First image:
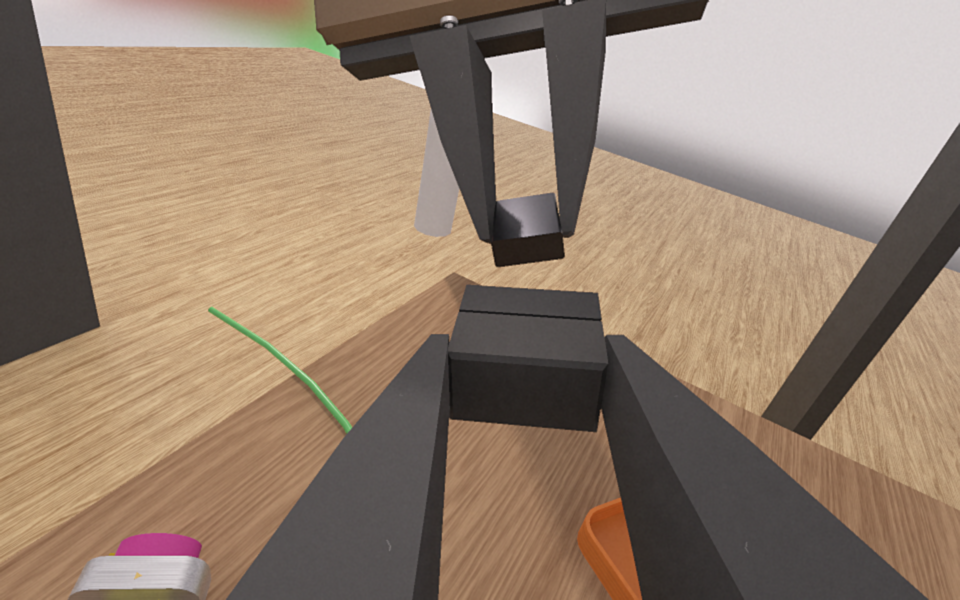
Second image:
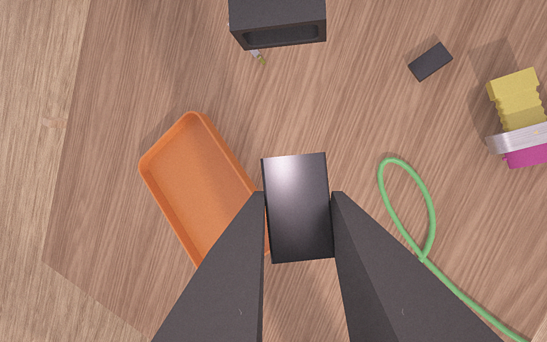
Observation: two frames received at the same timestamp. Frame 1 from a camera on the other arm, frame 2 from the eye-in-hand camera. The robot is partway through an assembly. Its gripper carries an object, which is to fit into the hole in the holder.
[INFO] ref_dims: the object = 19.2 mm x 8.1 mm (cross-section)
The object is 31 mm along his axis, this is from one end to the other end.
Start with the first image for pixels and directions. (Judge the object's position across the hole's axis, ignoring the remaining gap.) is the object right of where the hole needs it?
no
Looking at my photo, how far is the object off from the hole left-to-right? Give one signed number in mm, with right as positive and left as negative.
-1.7 mm
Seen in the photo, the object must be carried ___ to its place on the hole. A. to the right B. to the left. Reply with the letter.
A
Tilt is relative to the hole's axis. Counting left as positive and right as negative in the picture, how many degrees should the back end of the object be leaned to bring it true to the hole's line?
-3°
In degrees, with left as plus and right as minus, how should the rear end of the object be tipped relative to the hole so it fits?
-3°
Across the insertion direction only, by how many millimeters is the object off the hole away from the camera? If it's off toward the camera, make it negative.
+0.6 mm
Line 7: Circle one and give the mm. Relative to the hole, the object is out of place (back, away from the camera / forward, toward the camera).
Back, away from the camera, 0.6 mm
